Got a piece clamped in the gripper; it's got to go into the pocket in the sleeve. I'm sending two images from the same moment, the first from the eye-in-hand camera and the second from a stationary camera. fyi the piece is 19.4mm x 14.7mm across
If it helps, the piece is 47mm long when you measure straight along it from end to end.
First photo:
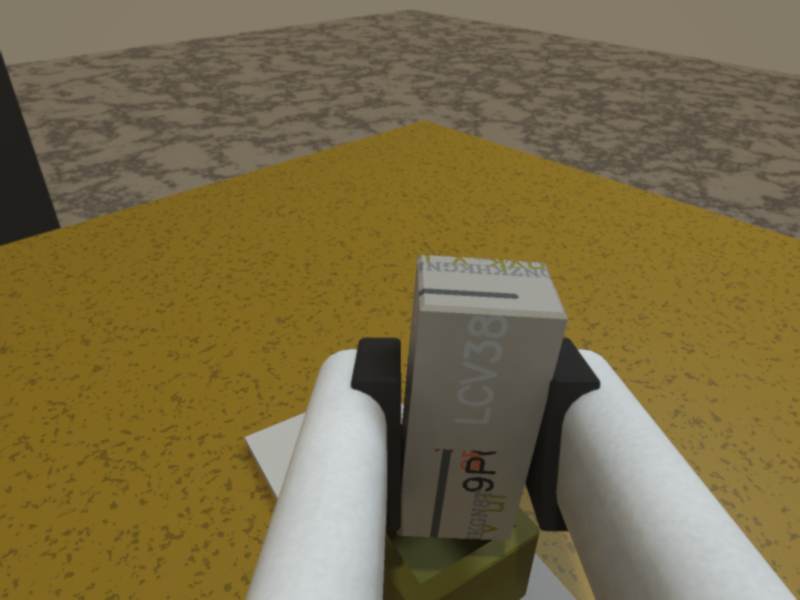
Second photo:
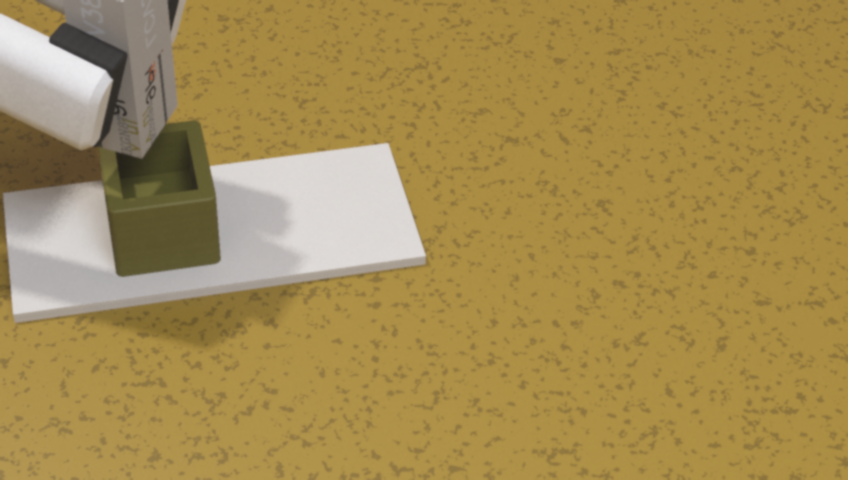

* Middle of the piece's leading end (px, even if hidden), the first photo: [450, 504]
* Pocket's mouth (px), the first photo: [442, 518]
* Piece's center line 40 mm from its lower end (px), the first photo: [480, 324]
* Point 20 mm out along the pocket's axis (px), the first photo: [448, 449]
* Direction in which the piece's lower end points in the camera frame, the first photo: [-0.07, 0.85, 0.53]
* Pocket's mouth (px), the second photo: [155, 164]
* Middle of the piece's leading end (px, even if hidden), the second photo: [131, 126]
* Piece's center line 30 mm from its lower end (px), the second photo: [119, 27]
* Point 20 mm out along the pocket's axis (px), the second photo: [148, 98]
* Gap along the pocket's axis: 10.8 mm
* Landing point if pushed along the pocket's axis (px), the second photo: [135, 160]
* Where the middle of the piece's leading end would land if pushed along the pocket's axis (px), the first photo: [447, 540]
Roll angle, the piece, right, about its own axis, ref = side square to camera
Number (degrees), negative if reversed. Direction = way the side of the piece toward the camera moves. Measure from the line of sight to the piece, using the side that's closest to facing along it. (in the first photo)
12
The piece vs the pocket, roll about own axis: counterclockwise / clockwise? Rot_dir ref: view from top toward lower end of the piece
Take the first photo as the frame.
Clockwise
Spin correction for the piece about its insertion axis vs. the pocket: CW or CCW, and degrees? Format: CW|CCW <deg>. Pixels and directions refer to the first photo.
CCW 32
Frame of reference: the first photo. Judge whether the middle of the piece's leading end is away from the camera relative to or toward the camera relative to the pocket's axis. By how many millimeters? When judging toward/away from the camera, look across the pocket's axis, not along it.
Toward, 4.7 mm
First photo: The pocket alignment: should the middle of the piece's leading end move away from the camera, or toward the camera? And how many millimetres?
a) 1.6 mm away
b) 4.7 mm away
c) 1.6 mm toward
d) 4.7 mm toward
b
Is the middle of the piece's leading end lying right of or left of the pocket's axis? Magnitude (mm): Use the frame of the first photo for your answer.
Right, 1.2 mm
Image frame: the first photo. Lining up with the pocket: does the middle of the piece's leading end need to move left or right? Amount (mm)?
Left, 1.2 mm
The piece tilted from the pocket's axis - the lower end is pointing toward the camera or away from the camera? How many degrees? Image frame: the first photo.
Toward, 2°
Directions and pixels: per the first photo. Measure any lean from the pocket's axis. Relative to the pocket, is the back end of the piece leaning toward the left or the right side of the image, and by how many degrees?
Toward the right side, 3 degrees
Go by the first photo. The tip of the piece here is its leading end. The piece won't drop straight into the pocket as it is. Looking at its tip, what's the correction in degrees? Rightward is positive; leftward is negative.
+3°
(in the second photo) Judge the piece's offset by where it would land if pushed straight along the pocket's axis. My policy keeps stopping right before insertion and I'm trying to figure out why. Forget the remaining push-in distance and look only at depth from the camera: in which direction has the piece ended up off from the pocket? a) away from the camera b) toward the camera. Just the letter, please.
a
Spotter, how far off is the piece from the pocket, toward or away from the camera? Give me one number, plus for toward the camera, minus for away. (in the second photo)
-1.9 mm
